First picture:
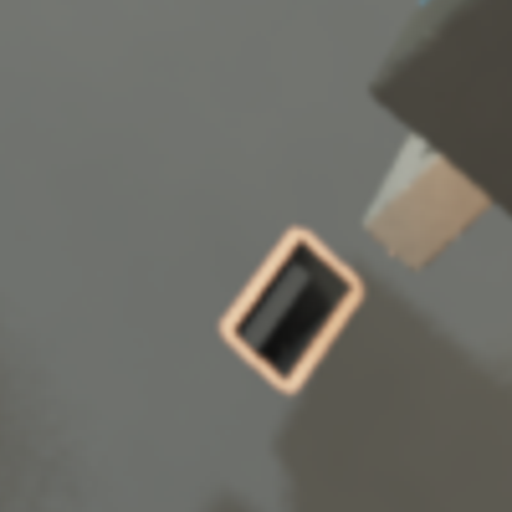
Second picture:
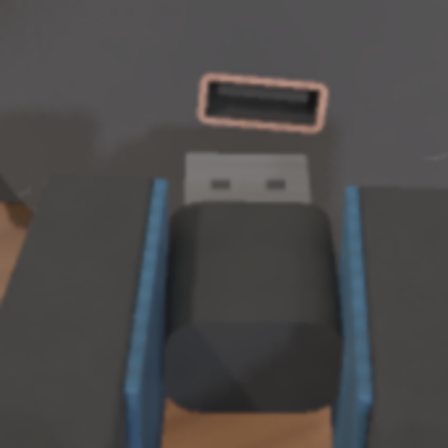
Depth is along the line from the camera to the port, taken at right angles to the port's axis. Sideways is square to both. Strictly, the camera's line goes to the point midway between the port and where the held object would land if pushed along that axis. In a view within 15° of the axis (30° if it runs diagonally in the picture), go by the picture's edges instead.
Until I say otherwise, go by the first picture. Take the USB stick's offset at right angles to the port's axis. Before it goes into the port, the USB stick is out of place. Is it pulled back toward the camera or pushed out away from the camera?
Pulled back

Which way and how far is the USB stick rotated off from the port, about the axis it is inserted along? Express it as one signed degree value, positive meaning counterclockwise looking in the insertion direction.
+4°
